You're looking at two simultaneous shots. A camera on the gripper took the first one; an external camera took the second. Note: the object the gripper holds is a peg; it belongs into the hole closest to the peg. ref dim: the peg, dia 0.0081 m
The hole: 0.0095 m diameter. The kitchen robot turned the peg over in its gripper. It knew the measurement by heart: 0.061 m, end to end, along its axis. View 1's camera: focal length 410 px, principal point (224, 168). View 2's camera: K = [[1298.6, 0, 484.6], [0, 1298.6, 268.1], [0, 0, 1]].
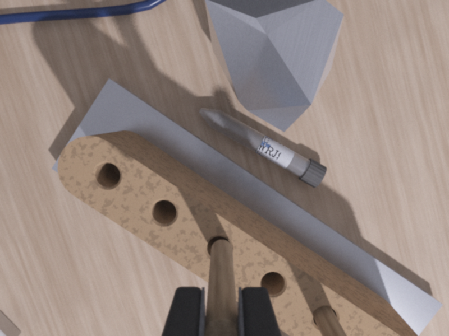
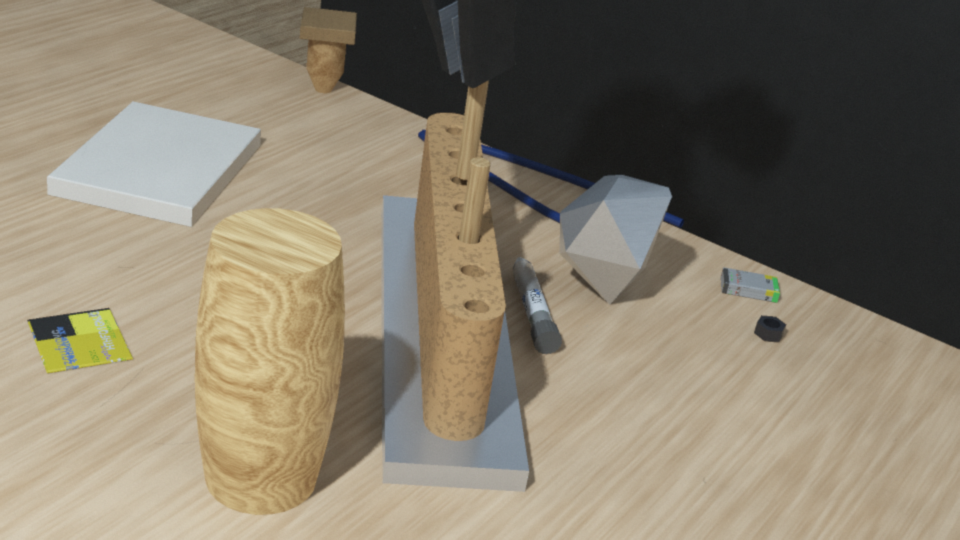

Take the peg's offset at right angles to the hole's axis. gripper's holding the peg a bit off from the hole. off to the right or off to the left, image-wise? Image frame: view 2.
to the right
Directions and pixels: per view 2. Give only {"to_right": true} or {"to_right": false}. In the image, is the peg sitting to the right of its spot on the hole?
{"to_right": true}
